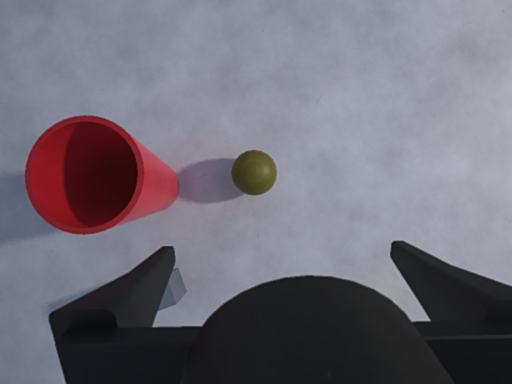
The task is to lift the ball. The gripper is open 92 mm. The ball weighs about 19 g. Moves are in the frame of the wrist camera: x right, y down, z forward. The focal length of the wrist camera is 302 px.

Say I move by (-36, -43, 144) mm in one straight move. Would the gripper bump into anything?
Yes
